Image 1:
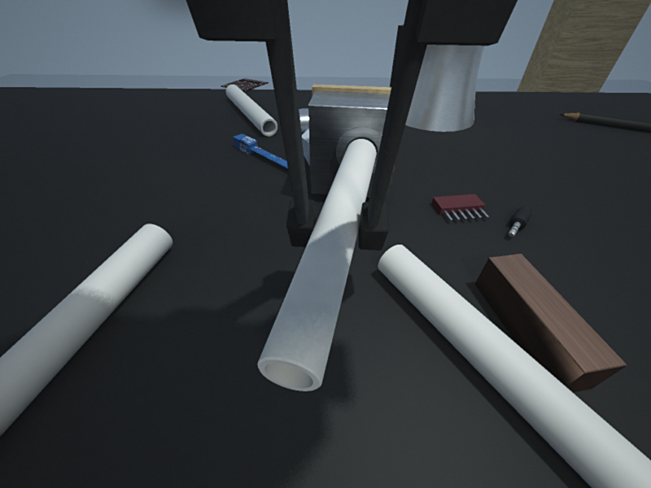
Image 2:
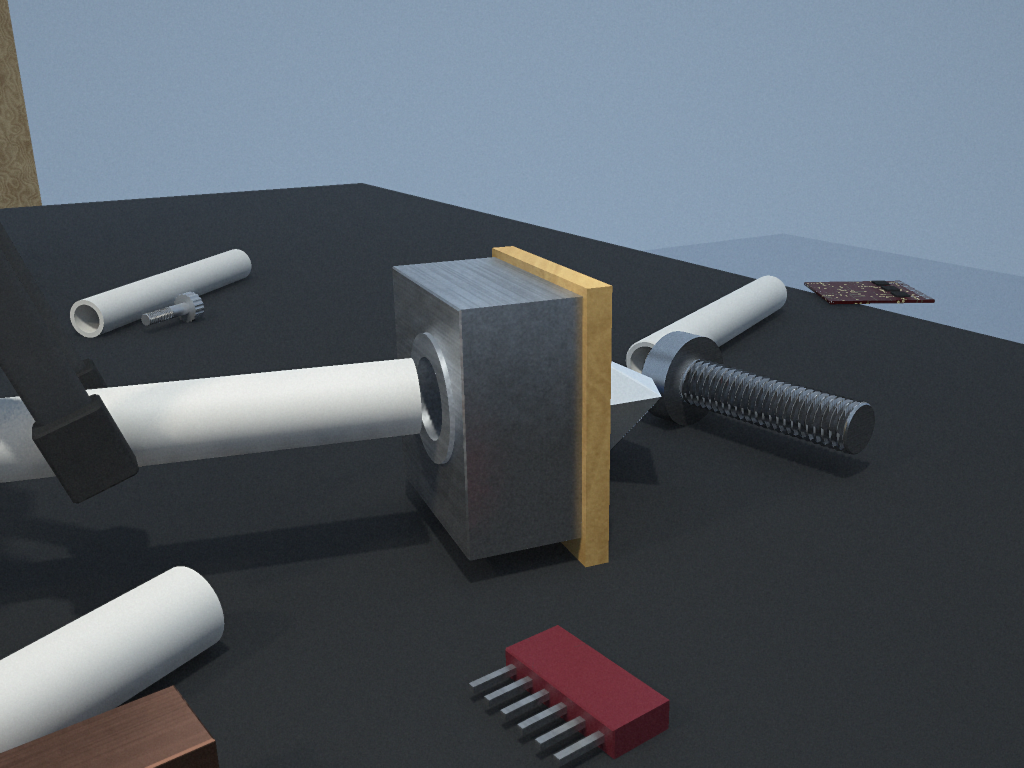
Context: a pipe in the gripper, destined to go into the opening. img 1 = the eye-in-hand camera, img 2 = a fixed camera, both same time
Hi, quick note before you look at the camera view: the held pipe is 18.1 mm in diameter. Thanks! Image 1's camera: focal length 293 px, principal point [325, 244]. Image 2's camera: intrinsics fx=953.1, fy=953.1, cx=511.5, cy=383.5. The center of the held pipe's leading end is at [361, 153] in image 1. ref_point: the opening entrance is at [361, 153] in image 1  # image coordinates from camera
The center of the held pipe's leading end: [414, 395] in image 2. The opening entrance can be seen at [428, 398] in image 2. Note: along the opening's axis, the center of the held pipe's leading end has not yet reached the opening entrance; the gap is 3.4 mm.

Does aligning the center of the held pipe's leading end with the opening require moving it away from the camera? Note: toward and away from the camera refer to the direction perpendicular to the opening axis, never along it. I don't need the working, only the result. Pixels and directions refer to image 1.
yes
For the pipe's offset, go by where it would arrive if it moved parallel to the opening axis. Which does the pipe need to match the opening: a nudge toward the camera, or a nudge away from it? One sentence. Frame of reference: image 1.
It needs a nudge away from the camera.
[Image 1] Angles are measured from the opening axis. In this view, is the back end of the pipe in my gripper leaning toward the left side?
Yes
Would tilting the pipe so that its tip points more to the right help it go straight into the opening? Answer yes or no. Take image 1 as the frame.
no
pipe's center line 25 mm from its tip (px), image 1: [354, 173]
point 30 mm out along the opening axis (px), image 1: [359, 177]
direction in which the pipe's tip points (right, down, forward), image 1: [0.23, -0.66, 0.72]
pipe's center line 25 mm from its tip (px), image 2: [307, 407]
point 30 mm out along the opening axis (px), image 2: [303, 416]
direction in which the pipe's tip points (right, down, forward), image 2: [0.96, -0.10, 0.25]
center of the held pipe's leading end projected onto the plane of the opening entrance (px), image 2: [428, 393]
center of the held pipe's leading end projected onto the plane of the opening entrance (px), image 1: [361, 151]
